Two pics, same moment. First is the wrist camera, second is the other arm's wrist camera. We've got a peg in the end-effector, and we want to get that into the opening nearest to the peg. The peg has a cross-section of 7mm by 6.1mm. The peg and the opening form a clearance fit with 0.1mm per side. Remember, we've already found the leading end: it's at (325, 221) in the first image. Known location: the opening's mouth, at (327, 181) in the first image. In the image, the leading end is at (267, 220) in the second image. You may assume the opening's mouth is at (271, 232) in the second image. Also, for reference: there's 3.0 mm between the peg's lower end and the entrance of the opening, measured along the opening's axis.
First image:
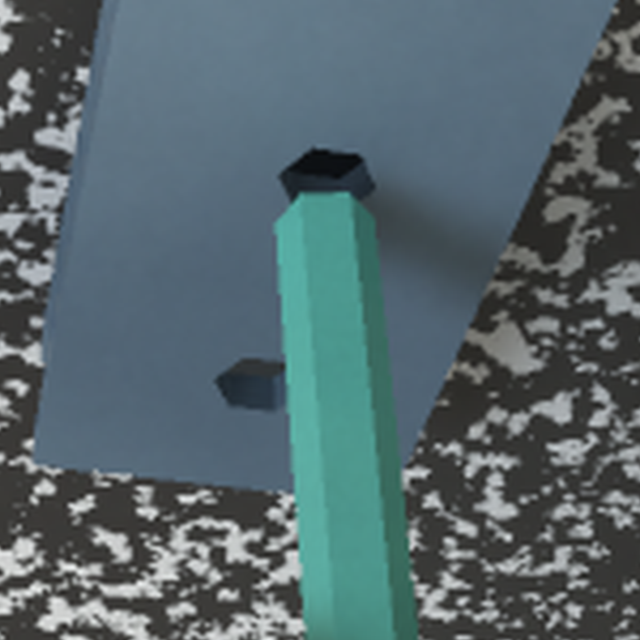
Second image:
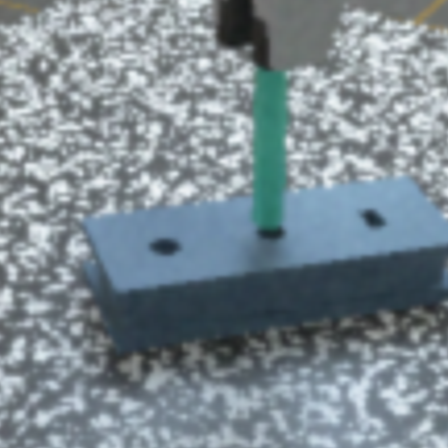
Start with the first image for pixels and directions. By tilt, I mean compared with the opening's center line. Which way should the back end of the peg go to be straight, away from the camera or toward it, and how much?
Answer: Toward the camera, 4 degrees.
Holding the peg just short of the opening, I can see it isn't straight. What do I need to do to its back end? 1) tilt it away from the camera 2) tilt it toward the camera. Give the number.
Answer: 2
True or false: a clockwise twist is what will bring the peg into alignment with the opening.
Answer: True
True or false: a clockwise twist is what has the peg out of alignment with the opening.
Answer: False
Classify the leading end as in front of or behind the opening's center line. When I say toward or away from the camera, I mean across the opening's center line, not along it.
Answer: Behind
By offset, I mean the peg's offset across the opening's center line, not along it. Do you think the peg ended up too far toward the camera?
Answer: No
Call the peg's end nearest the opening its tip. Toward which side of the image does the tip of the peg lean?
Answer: Left
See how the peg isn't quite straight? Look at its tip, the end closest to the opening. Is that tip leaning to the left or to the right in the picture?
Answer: Left
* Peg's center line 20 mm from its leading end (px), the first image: (346, 456)
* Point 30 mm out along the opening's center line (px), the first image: (339, 527)
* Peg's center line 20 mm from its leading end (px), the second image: (270, 139)
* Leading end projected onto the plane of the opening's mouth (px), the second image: (267, 233)
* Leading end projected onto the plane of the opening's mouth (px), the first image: (323, 190)
